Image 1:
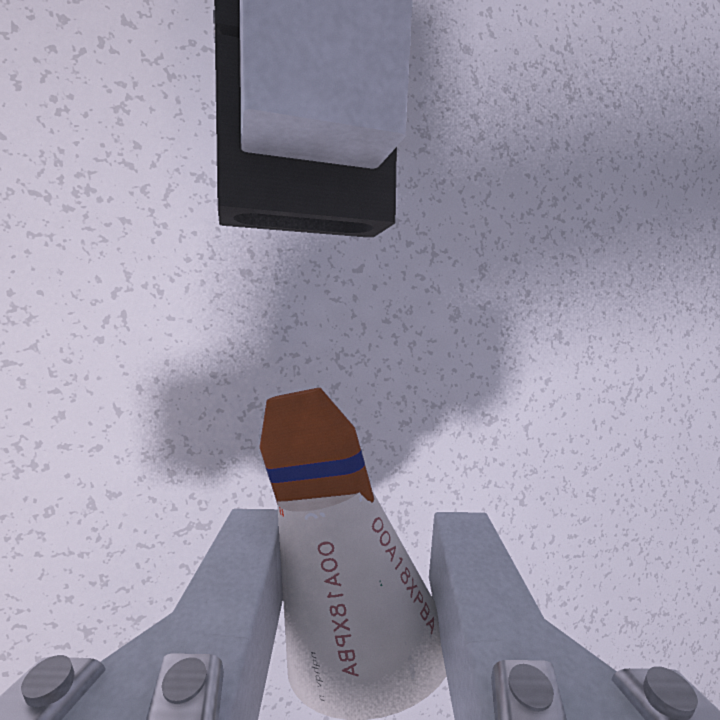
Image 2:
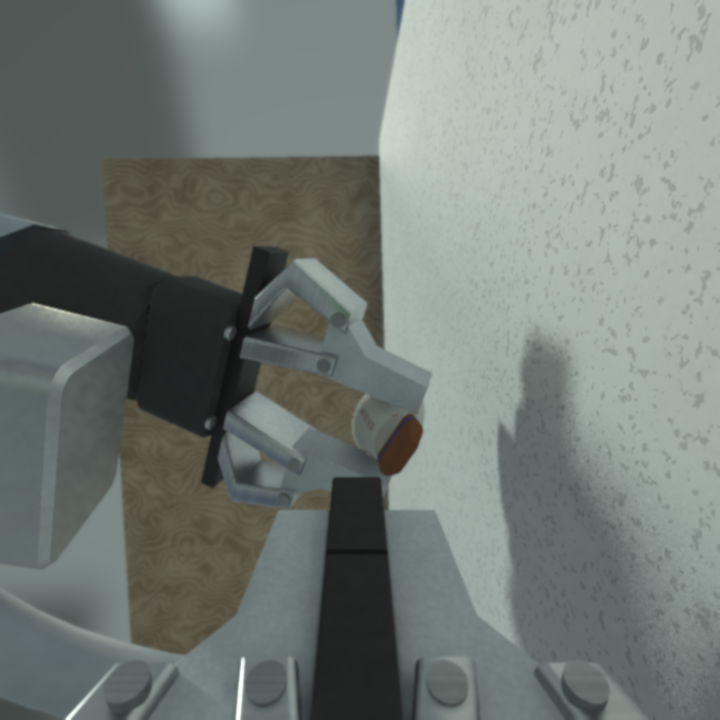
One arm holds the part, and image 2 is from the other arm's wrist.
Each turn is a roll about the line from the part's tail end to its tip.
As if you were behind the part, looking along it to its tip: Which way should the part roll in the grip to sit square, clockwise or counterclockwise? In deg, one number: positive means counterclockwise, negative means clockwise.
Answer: -16.3
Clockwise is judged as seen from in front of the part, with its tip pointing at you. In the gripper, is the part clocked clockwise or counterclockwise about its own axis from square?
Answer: clockwise
